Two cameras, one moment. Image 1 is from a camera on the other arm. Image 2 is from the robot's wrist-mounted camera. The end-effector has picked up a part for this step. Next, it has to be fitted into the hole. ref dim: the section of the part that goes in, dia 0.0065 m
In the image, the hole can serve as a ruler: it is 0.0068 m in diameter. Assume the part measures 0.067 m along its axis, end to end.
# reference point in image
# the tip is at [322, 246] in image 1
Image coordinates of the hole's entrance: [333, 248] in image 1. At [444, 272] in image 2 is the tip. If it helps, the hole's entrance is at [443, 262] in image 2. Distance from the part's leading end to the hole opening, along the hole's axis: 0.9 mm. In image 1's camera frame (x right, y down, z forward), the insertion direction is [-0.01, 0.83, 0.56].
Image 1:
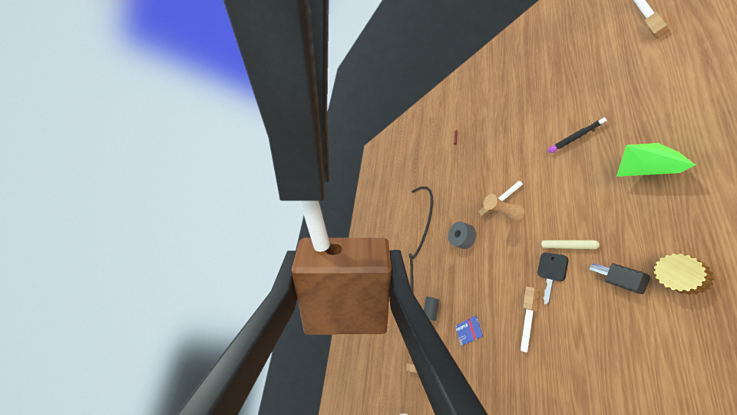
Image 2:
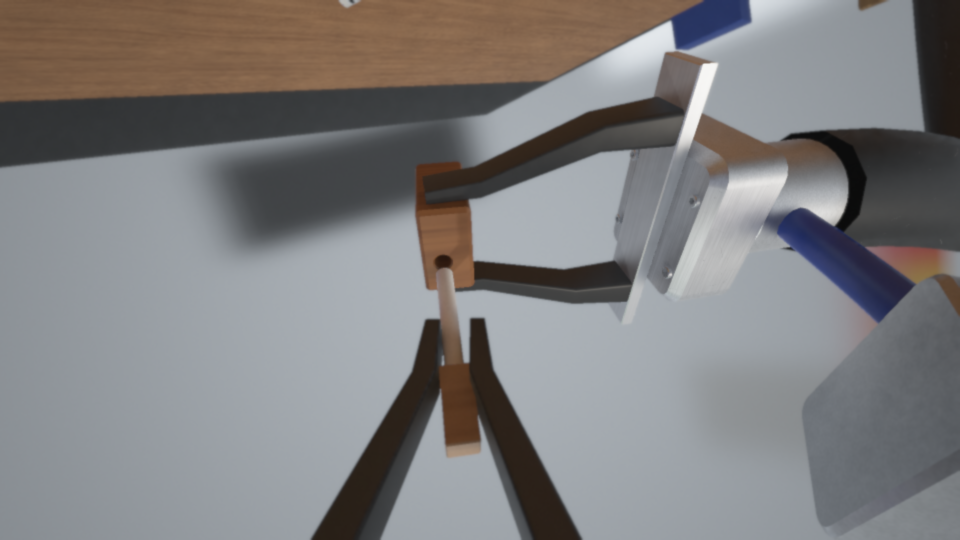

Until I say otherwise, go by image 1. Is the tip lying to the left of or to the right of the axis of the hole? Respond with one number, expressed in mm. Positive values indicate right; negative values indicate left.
-5
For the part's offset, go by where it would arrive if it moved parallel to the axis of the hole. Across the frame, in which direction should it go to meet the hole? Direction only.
right
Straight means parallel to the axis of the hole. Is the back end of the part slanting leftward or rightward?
It slants leftward.
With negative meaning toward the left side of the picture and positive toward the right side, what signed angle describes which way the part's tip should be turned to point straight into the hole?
-7°
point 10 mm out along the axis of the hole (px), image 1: [332, 229]
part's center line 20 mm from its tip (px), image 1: [310, 206]
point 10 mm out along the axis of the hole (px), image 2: [444, 279]
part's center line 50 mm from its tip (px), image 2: [457, 390]
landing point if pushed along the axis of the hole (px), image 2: [444, 271]
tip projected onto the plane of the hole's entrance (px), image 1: [322, 248]
